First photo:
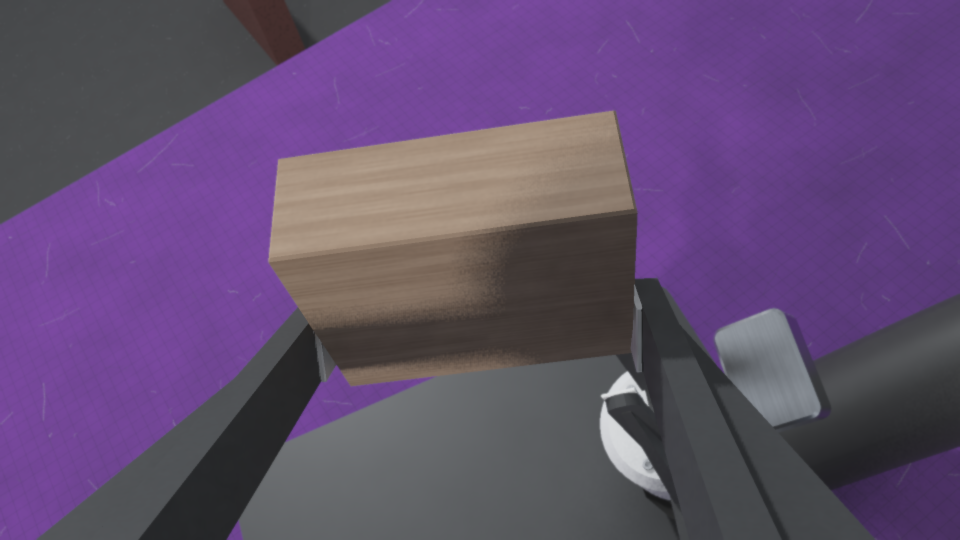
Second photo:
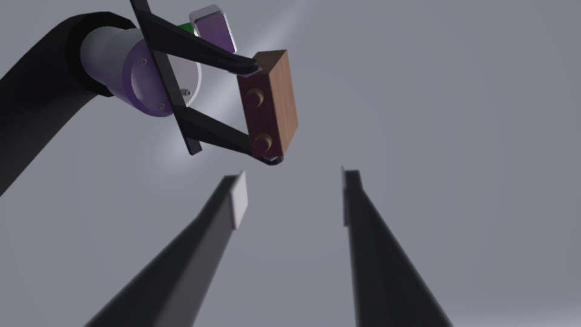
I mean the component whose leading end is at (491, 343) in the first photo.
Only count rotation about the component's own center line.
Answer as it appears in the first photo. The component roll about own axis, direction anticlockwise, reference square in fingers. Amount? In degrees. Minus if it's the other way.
+4
